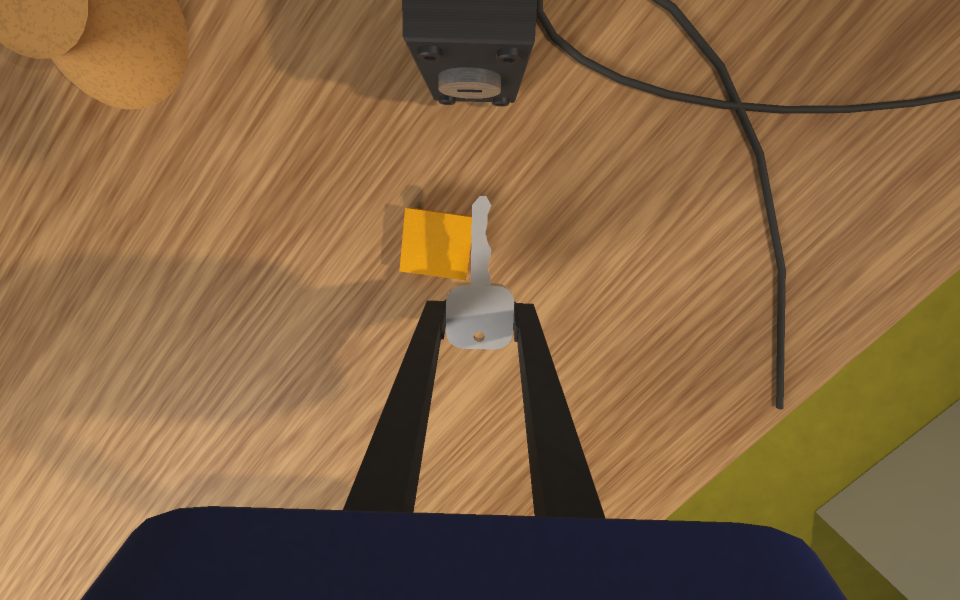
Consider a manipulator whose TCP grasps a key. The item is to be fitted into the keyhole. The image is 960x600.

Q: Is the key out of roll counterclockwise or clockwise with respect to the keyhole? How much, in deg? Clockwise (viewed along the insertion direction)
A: 0°

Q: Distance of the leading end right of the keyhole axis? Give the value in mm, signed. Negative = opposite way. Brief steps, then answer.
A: Leading end at [483, 195], keyhole at [469, 90]
Gap along the axis ≈ 30.1 mm
Pushed straight in, it lands at [485, 95]
Its miss has a component of 16.4 px right
Scale that way ≈ 3.3 px/mm
Offset = 16.4 / 3.3 = 5.0 mm
=> +5.0

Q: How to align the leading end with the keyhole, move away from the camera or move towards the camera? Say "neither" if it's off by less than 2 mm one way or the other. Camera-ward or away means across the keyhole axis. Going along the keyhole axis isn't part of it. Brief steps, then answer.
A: Leading end at [483, 195], keyhole at [469, 90]
Gap along the axis ≈ 30.1 mm
Pushed straight in, it lands at [485, 95]
Its miss has a component of 3.8 px away from the camera
Scale that way ≈ 0.87 px/mm
Offset = 3.8 / 0.87 = 4.4 mm
=> Towards

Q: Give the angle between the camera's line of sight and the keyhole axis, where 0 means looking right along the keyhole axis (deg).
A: 76°

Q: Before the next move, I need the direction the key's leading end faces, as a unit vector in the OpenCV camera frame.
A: [0.02, -0.96, -0.28]

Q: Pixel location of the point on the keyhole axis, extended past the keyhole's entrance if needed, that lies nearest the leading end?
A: [467, 195]
